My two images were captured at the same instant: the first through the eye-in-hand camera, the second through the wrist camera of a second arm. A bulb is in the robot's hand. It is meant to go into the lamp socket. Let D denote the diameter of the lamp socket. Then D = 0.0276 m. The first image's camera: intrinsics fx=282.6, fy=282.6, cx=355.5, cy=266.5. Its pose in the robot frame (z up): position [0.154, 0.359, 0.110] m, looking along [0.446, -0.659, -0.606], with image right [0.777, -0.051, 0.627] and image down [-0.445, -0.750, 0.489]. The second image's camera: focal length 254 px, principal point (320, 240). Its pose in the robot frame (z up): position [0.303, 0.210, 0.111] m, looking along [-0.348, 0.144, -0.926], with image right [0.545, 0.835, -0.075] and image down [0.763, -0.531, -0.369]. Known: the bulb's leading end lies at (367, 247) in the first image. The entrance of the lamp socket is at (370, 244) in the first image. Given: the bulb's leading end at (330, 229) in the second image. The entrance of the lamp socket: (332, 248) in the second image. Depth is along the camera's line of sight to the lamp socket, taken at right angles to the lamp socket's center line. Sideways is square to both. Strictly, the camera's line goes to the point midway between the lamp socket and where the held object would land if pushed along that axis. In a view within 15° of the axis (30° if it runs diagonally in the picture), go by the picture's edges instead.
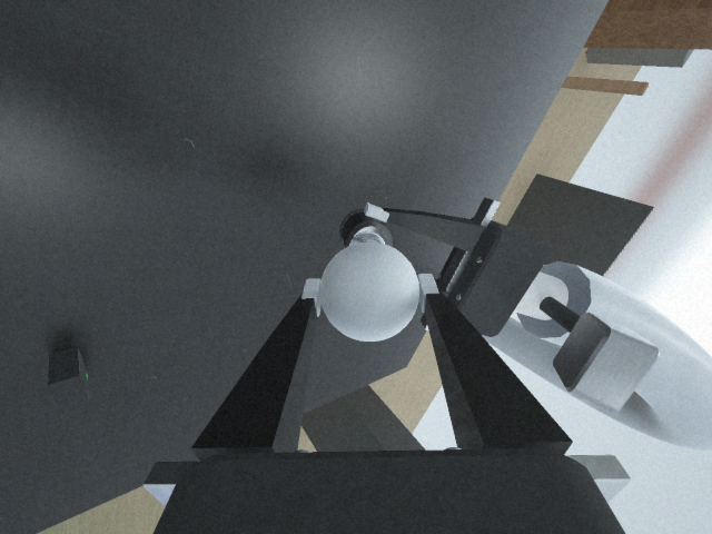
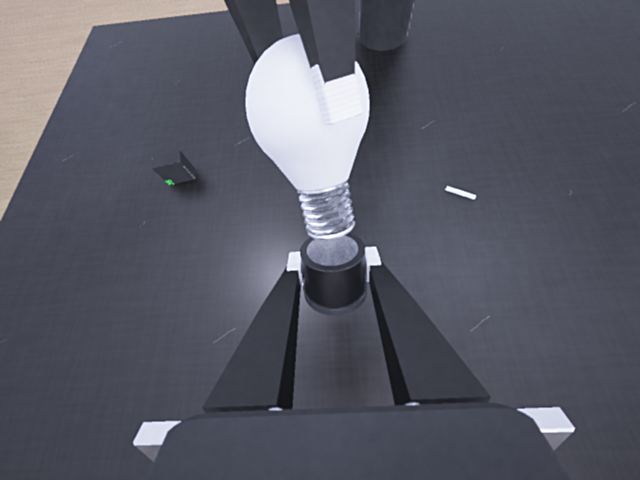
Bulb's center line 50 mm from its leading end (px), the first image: (369, 284)
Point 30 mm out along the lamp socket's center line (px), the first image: (379, 260)
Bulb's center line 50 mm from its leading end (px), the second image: (311, 128)
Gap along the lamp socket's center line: 10 mm
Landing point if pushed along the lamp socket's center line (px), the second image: (331, 243)
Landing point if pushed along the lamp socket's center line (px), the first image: (364, 242)

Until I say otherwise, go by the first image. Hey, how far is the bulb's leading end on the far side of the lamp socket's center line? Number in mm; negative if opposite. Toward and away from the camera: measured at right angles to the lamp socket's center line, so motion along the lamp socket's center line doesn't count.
-3

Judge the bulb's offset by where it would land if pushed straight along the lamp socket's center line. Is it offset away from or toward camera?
Toward

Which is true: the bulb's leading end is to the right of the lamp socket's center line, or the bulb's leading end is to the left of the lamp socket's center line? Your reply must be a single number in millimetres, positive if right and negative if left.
-3

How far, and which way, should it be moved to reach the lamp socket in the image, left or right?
3 mm right

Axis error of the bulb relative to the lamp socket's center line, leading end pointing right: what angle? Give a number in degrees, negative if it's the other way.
10

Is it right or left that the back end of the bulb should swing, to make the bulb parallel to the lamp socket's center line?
Right
